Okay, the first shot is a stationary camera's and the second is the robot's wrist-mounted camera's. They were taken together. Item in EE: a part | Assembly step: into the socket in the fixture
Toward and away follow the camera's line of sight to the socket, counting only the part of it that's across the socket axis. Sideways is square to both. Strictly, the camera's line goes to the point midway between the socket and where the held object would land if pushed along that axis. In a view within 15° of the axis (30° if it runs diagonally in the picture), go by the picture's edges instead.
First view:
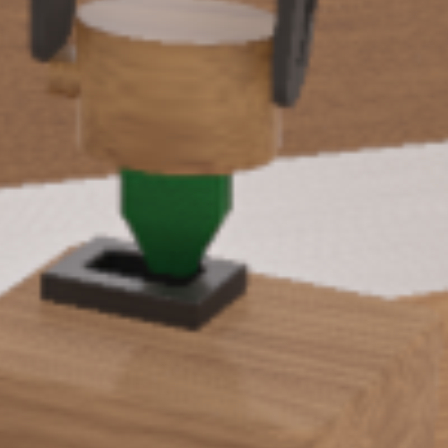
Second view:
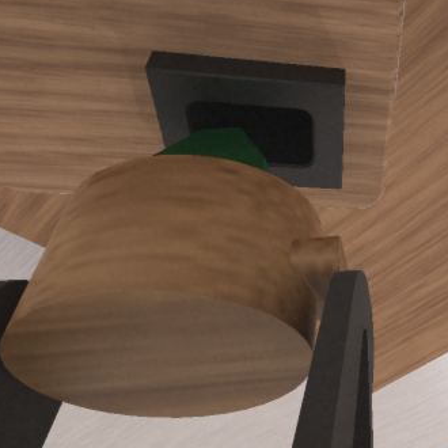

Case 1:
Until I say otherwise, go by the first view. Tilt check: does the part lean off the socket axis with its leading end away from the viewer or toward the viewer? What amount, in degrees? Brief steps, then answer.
If it were straight, the part would be seen about 69° from end-on
It's seen about 69° from end-on
Its rear end leans 69 - 69 = 0°
So: 0°
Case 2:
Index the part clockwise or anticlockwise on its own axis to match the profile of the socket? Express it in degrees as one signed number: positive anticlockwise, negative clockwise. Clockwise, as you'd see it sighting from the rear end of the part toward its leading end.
-10
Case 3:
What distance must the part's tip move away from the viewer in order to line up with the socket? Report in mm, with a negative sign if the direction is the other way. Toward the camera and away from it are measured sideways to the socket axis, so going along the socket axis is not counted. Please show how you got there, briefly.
The first view: leading end at [174, 270], socket at [145, 267]
The second view: leading end at [222, 139], socket at [253, 136]
Let g be the gap along the axis, d the offset away from the first view's camera, and s the offset to the right in the first view
s ≈ 5.4 mm
In the first view it looks -0.4 mm out along the axis: 0.93 g + 0.36 d = -0.4
In the second view it looks -5.1 mm across the axis (right is positive): 0.63 d - 0.78 s = -5.1
Solving: g = 0.1 mm, d = -1.4 mm
So: 1.4
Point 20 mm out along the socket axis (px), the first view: [147, 165]
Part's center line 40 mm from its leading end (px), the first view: [178, 63]
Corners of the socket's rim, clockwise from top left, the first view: [80, 267], [109, 247], [210, 266], [182, 287]
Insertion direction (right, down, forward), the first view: [-0.04, 0.87, 0.50]
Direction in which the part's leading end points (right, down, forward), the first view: [-0.04, 0.87, 0.50]
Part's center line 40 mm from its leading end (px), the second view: [177, 313]
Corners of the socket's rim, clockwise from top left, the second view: [186, 101], [312, 111], [313, 167], [198, 159]
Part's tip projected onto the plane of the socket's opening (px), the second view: [222, 138]
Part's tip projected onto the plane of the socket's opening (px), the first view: [174, 270]
